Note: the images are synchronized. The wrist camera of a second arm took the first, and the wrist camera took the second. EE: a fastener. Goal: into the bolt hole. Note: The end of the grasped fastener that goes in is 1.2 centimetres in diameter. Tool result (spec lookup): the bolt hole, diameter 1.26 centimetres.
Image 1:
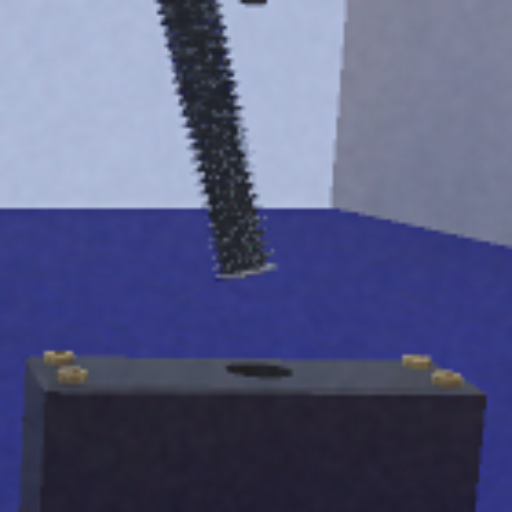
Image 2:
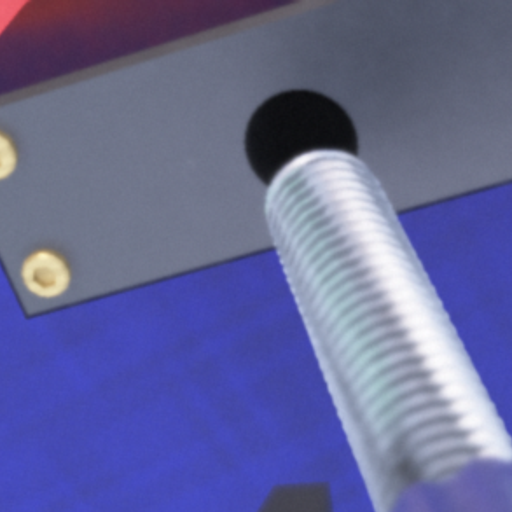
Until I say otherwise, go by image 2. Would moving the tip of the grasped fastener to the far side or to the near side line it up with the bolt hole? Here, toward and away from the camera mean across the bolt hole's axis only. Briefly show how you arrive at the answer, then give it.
Image 2: tip at (321,201), bolt hole at (301,144)
Image 1: tip at (246,275), bolt hole at (258,370)
Let g be the gap along the axis, d the offset away from image 2's camera, and s the offset to the right in image 2
s ≈ 3.3 mm
In image 2 it looks 4.9 mm out along the axis: 0.36 g + 0.93 d - 0.02 s = 4.9
In image 1 it looks 17.1 mm out along the axis: 0.98 g + 0.2 d + 0.05 s = 17.1
Solving: g = 17.6 mm, d = -1.5 mm
So: Far side
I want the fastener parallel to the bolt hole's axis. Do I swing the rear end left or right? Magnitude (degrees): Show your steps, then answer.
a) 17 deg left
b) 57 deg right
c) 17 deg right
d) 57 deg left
Tip at (321,201)
30 mm back along its center line: (393,363)
If it were straight, that would be at (295,337)
The difference has a component of 101.8 px right
At about 11.75 px/mm, that's 101.8 / 11.75 = 8.7 mm
Its rear end leans asin(8.7 / 30) = 17° that way, so its tip points left
So: a
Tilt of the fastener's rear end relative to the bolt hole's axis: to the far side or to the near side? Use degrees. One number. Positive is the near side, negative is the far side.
-2
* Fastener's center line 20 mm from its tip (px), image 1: (223,168)
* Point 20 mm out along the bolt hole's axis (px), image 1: (266,263)
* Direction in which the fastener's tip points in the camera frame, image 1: [0.21, 0.98, 0.06]
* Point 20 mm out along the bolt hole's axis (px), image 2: (284,215)
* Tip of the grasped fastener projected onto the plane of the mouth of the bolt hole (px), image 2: (333,139)
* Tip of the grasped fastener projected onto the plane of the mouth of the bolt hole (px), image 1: (239,369)
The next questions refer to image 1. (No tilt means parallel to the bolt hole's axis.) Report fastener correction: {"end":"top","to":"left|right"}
{"end":"top","to":"right"}
